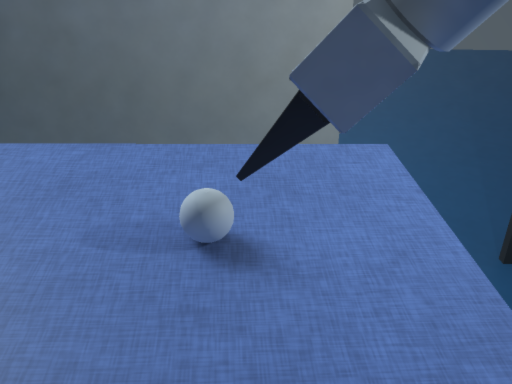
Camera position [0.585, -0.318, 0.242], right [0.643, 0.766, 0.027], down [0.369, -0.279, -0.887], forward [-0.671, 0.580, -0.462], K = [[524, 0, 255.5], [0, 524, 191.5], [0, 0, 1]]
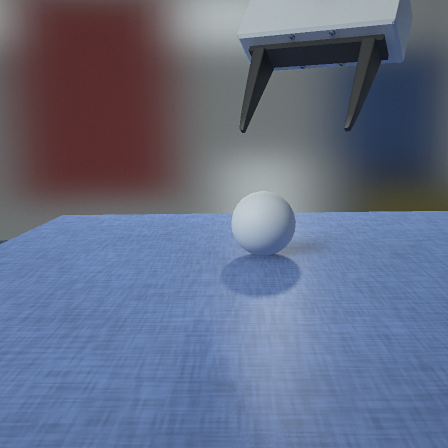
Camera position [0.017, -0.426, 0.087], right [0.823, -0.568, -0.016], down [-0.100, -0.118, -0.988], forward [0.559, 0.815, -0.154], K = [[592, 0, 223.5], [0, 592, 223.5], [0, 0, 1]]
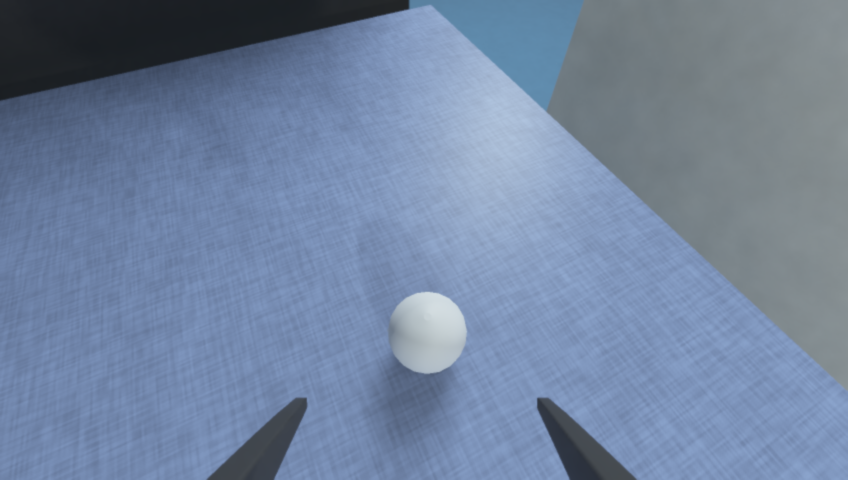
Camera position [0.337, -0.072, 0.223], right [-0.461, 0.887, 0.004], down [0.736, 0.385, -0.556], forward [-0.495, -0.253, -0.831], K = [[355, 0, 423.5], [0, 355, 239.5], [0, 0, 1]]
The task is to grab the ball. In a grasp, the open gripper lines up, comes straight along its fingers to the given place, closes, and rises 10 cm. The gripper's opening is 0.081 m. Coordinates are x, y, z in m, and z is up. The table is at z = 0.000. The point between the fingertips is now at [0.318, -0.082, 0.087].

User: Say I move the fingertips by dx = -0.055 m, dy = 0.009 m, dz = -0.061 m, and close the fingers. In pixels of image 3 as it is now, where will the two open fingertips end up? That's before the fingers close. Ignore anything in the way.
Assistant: [410, 336] and [553, 336]

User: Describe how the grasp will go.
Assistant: A finger hits the ball on the way in.
